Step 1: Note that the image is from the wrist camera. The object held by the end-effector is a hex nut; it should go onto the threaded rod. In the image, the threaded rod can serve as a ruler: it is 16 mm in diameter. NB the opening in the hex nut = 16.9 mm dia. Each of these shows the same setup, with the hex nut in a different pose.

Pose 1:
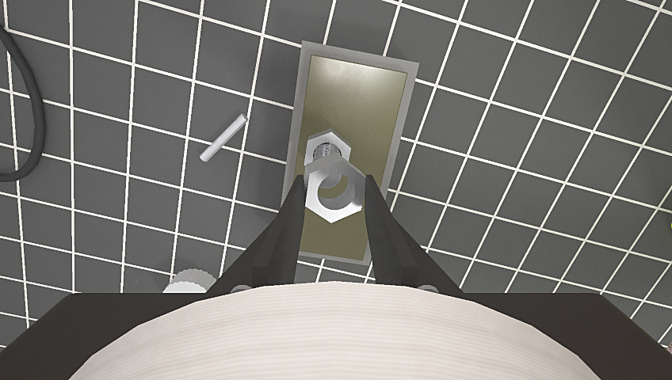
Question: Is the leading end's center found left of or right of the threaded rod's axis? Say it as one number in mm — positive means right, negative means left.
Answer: +2.5
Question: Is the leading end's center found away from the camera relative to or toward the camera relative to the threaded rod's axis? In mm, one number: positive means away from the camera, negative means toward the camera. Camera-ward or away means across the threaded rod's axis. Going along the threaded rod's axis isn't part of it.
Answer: +1.0
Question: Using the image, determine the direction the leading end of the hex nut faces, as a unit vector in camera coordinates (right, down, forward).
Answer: [-0.20, -0.38, 0.90]
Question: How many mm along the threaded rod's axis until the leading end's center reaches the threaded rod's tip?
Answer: 8.9 mm

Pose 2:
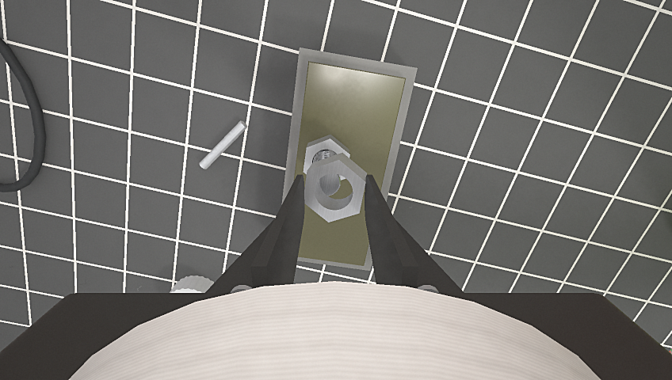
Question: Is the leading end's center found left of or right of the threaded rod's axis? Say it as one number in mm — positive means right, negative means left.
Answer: +6.0
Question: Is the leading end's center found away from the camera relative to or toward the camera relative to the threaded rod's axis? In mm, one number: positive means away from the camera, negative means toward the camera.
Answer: -2.3
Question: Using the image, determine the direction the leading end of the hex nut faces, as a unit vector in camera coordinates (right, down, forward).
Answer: [0.13, -0.36, 0.93]
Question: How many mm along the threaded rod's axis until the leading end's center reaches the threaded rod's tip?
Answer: 6.9 mm

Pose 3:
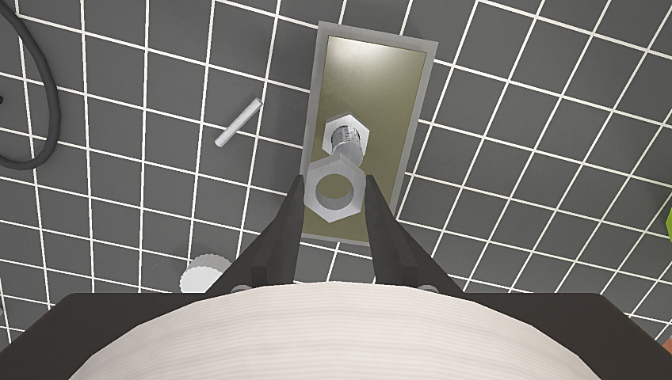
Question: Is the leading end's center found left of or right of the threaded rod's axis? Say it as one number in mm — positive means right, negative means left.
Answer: -6.7
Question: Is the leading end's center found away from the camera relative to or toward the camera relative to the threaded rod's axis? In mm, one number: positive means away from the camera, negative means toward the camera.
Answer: +8.7
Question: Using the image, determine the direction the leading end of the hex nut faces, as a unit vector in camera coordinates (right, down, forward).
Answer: [0.00, -0.36, 0.93]
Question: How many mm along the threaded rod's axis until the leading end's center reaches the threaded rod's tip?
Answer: 11.4 mm

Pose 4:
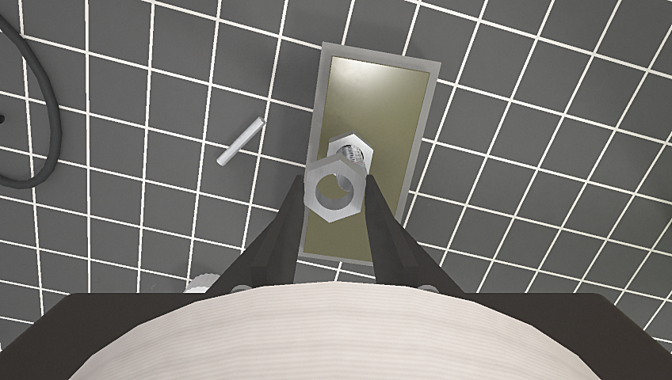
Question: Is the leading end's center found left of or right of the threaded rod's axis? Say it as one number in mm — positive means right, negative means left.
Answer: -8.5
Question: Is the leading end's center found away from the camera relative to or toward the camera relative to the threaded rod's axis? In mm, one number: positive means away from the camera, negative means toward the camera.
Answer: +0.1
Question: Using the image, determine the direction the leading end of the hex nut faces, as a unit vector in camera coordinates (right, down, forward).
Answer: [0.00, -0.36, 0.93]
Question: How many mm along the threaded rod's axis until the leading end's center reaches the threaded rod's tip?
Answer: 5.2 mm

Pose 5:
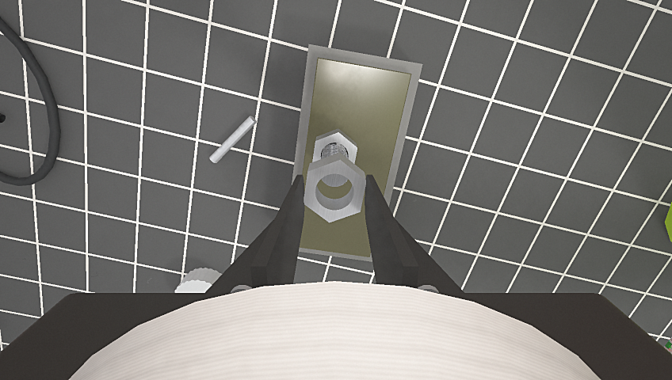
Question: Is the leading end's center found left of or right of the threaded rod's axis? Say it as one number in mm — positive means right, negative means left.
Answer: 0.0
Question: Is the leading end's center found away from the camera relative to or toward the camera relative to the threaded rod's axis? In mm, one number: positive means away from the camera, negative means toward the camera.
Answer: 0.0
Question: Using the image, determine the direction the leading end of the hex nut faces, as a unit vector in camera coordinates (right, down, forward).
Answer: [0.00, -0.36, 0.93]
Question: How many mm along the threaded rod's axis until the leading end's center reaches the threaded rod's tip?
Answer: 15.0 mm

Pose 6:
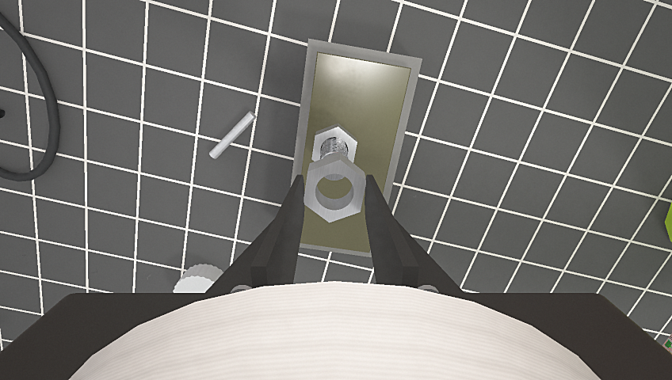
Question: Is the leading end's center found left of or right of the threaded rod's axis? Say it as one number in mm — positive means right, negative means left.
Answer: +0.2
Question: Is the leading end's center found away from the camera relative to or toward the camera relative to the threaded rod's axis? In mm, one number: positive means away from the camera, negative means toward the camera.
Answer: +3.1
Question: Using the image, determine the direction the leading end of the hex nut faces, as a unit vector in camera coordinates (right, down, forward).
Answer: [0.00, -0.36, 0.93]
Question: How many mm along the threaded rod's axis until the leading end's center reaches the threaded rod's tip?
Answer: 16.1 mm

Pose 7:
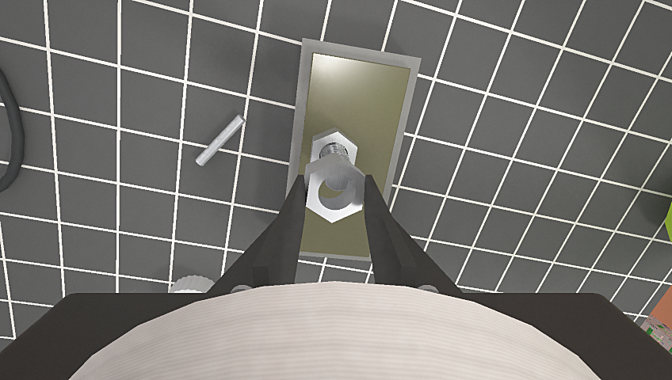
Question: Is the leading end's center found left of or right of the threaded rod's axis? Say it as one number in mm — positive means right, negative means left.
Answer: -4.6
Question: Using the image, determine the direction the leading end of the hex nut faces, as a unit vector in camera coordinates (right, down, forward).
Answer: [-0.21, -0.39, 0.89]
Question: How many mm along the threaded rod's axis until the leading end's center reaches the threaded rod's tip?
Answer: 5.7 mm
